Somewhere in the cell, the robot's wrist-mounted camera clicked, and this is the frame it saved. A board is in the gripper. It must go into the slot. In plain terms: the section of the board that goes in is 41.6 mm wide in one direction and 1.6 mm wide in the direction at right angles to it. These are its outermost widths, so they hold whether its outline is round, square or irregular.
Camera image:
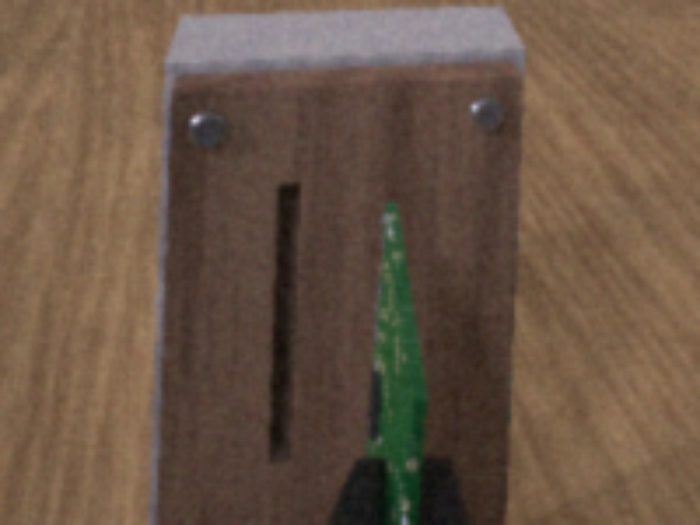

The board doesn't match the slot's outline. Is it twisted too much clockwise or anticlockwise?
clockwise
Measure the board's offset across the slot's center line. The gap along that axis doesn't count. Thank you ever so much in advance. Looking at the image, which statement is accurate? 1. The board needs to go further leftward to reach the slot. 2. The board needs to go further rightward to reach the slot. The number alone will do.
1
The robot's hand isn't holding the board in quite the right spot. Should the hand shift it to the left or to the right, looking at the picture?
It should shift it to the left.
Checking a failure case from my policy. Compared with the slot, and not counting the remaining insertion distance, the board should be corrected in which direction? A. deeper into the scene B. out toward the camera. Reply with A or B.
A
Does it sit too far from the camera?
No.
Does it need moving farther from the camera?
Yes.
